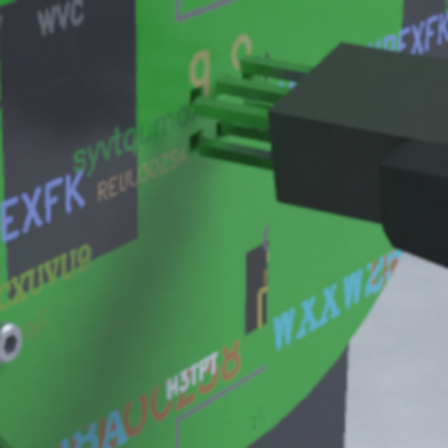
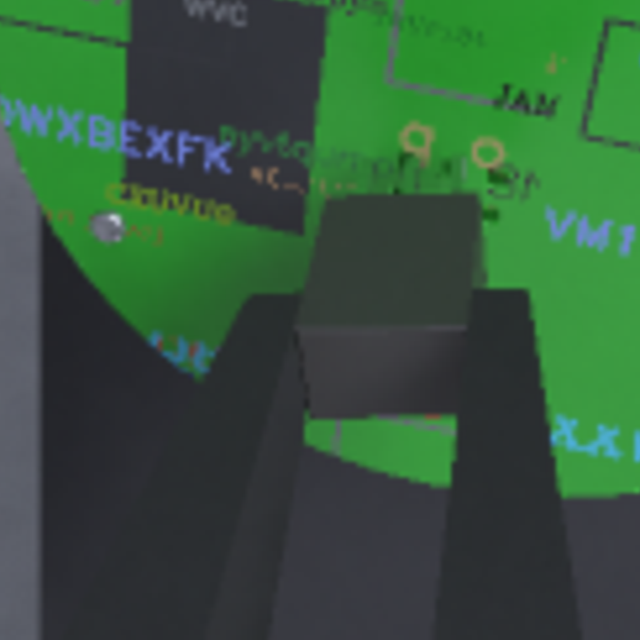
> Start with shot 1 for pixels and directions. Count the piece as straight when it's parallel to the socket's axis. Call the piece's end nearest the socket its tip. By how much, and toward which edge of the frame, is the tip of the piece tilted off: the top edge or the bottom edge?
2° toward the bottom edge

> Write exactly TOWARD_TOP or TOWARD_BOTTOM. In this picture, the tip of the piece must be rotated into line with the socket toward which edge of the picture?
TOWARD_TOP

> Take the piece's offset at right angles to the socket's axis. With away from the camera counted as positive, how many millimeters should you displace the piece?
4 mm

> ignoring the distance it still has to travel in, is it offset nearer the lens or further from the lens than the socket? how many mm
nearer the lens, 4 mm

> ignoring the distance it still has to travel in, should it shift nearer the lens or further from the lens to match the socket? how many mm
further from the lens, 4 mm

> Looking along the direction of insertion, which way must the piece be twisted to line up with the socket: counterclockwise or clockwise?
clockwise

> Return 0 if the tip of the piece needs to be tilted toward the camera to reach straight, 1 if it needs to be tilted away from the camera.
1
